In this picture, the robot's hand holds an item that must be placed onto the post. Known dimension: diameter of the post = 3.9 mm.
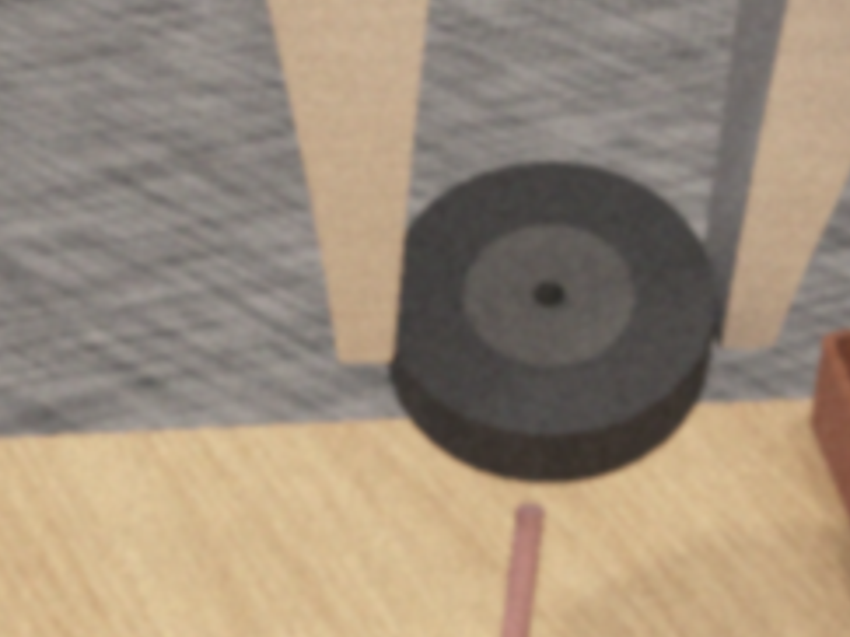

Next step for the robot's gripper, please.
Swing the item's tail end 3° to the right and 34° away from the viewer, pivoting on its lower end. Move the item 5.8 mm toward the viewer. Then guide it straight on.
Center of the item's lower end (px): (547, 350)
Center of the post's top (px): (530, 509)
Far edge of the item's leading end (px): (557, 219)
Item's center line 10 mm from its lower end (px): (548, 306)
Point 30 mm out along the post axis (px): (556, 293)
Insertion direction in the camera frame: [-0.08, 0.89, 0.46]
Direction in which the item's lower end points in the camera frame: [0.06, 0.48, 0.87]
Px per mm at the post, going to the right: 7.7
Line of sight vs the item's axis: 34°
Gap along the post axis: 19.8 mm
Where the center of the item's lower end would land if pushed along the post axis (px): (530, 490)
